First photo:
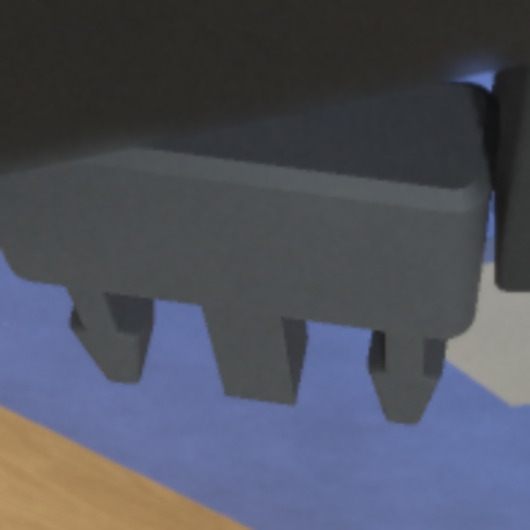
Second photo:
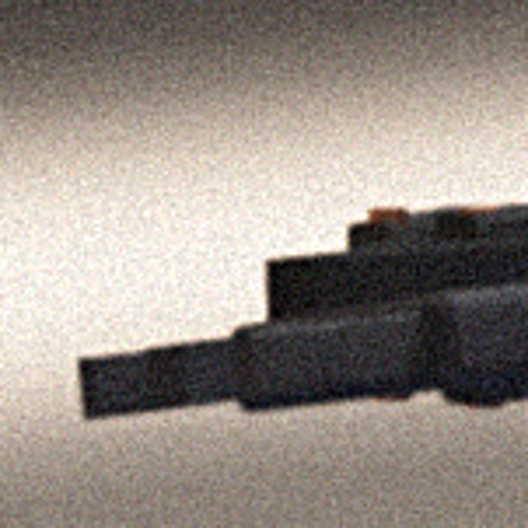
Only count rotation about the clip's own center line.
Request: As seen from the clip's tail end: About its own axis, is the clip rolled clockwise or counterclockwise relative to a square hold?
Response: clockwise
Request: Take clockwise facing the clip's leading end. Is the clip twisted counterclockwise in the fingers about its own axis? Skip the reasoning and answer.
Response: yes
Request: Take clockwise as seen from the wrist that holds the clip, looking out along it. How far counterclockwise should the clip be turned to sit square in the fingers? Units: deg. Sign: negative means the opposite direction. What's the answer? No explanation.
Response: 8
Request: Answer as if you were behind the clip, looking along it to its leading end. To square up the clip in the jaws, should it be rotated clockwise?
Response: no
